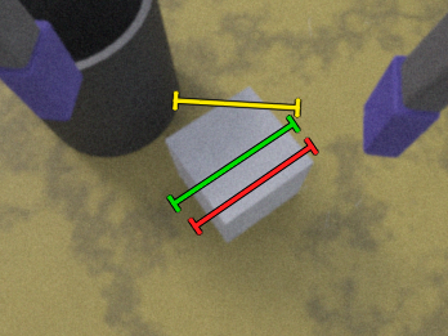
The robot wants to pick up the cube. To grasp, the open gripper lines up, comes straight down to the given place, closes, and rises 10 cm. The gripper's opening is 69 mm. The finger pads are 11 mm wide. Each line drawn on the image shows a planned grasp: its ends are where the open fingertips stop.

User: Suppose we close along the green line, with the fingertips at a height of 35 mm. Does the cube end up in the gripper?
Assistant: Yes.
